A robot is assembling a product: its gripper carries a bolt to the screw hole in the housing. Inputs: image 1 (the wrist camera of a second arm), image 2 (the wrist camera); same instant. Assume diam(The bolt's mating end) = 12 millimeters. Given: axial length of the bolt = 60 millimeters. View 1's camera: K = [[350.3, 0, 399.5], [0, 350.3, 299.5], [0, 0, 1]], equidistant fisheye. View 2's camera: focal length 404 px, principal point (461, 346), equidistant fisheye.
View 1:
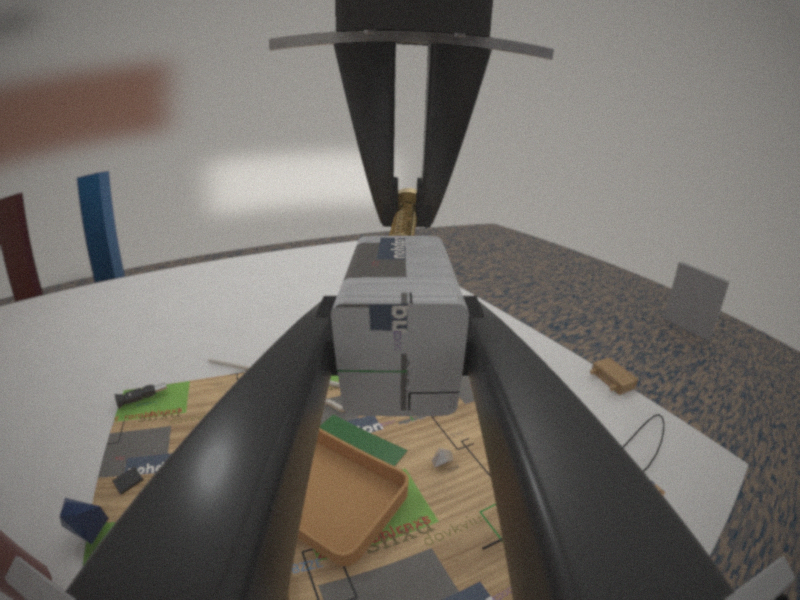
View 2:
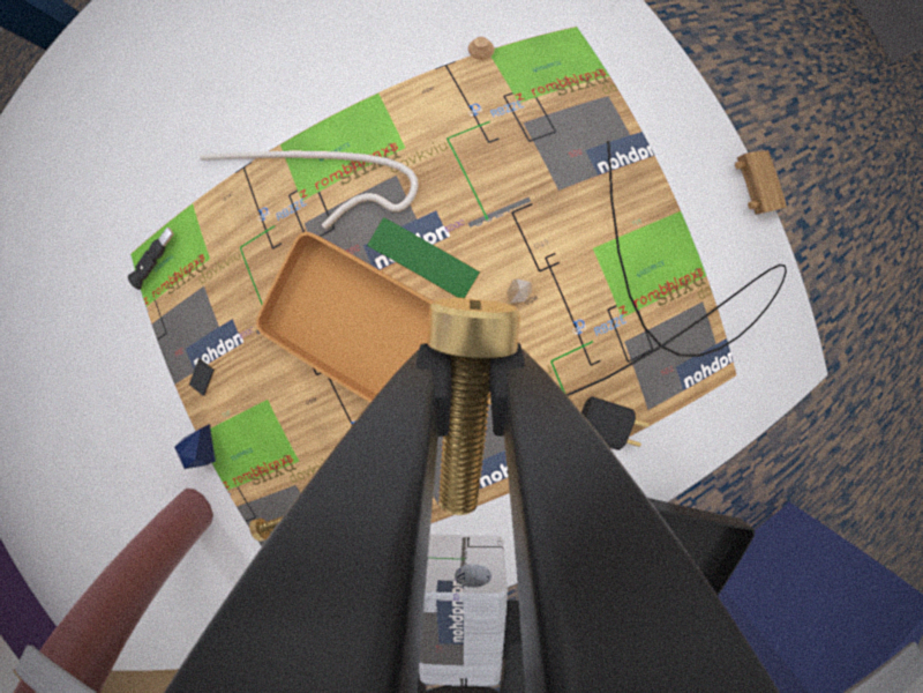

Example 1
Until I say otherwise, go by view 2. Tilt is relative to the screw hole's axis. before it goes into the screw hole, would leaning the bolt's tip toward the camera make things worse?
no
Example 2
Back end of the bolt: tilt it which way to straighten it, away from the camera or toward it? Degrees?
Away from the camera, 6°
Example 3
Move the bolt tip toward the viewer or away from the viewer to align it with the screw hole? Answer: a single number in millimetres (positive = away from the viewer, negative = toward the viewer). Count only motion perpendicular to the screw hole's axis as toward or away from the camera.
-2.7
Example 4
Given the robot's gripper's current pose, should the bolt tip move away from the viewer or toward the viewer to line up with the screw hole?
Toward
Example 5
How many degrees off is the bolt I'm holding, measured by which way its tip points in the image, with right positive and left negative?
-5°
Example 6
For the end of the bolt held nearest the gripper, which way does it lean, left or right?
right
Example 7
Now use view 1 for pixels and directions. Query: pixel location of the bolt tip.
(399, 245)
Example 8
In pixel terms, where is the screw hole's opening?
(412, 260)
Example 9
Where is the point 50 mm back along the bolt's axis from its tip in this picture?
(407, 210)
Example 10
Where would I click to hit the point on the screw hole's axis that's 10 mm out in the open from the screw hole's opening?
(411, 252)
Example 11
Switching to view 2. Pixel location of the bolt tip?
(458, 504)
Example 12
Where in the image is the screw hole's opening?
(473, 575)
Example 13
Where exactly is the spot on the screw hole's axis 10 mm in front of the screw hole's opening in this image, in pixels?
(473, 552)
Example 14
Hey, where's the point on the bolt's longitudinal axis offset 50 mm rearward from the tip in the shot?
(472, 343)
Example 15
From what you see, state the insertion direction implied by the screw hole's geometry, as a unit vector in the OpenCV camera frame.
[0.01, 0.99, 0.15]
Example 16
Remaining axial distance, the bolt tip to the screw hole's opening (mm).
26.6 mm
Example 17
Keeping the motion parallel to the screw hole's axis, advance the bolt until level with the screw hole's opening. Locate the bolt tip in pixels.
(459, 570)
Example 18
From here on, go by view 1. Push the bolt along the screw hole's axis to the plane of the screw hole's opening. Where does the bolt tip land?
(399, 267)
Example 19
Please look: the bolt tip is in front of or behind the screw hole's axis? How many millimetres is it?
Behind, 2.3 mm
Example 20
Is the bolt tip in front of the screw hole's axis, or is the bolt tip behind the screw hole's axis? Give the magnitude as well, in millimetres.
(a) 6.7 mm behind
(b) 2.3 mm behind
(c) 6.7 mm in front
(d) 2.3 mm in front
b
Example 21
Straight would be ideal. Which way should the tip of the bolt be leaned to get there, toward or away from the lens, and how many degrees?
Toward the lens, 6°
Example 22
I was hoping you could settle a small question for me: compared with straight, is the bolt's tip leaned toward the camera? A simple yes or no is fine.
No
